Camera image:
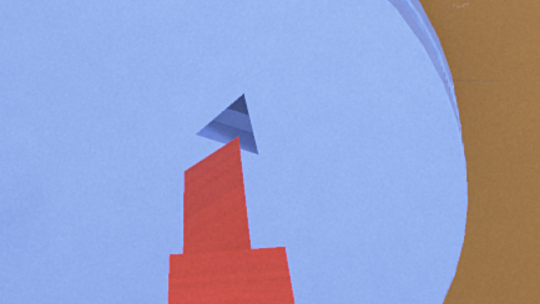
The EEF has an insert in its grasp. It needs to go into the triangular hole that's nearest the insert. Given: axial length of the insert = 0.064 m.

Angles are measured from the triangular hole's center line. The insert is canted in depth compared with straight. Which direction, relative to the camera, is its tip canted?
Away from the camera
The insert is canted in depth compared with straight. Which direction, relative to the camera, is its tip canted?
Away from the camera
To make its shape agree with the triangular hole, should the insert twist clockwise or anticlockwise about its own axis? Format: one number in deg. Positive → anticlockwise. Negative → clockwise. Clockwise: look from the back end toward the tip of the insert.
9.7
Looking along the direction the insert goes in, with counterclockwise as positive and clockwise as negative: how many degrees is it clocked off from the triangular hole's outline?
-9.7°
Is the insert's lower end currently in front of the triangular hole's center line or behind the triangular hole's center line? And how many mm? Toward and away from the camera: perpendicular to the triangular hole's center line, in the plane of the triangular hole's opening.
in front, 3.0 mm
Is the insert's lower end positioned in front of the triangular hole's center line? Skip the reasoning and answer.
yes
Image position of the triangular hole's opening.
(232, 127)
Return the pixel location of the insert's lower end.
(221, 168)
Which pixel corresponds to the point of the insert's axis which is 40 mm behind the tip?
(229, 282)
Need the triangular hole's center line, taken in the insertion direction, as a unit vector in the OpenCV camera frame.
[0.13, -0.59, 0.80]
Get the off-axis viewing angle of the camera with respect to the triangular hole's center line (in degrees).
25.3°
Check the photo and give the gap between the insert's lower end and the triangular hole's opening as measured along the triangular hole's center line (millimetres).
21.7 mm
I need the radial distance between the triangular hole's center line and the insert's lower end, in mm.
3.0 mm
